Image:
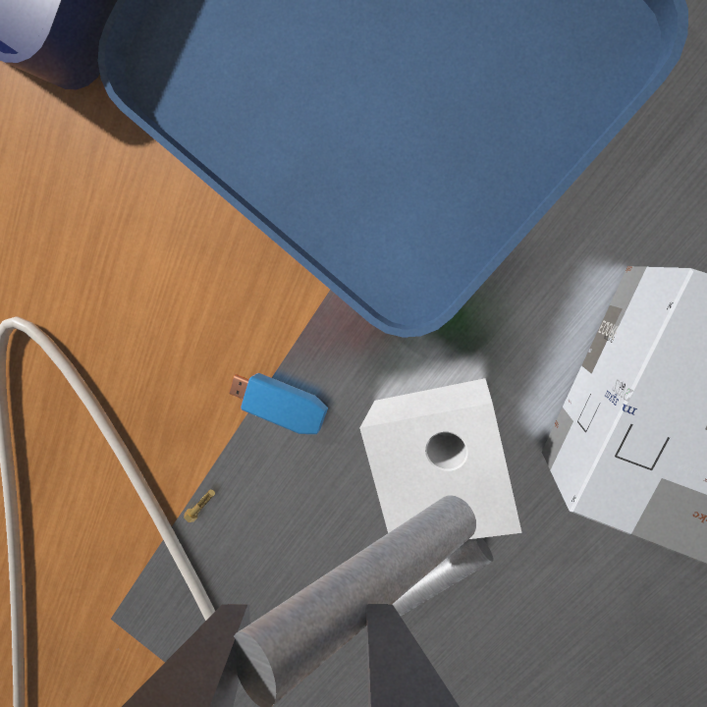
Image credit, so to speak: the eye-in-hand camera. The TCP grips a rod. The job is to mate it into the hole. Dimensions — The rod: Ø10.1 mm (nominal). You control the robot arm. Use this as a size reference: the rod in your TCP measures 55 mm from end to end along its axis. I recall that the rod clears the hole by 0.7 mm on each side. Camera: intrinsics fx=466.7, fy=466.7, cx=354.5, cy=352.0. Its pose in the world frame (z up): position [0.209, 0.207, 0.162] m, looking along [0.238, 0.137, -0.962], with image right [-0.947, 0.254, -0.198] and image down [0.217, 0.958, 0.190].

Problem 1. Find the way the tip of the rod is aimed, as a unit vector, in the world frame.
[-0.48, 0.16, -0.86]
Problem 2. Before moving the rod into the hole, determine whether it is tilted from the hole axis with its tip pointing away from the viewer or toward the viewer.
Away
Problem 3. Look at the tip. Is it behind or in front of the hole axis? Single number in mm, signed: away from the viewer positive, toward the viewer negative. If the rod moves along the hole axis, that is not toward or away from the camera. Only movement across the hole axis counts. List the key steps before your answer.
Tip at (455, 517), hole at (446, 451)
Gap along the axis ≈ 35.1 mm
Pushed straight in, it lands at (454, 454)
Its miss has a component of 2.9 px away from the viewer
Scale that way ≈ 3.18 px/mm
Offset = 2.9 / 3.18 = 0.9 mm
So: 0.9
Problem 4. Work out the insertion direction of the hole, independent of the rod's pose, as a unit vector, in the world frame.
[0.00, 0.00, -1.00]
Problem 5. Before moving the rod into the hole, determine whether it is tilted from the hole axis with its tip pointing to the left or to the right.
Right
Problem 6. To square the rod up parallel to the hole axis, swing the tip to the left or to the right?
Left
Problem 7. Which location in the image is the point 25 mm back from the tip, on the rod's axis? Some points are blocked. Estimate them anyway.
(387, 568)
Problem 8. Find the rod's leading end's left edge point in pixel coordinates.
(436, 511)
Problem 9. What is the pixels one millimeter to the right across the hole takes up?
3.4
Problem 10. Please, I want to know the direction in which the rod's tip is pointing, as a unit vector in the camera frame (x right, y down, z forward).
[0.66, -0.12, 0.74]
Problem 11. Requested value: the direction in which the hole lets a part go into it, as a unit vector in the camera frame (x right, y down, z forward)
[0.20, -0.19, 0.96]
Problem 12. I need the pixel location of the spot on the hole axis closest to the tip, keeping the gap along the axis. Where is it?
(444, 513)
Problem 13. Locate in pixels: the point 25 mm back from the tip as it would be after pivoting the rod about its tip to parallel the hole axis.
(457, 594)
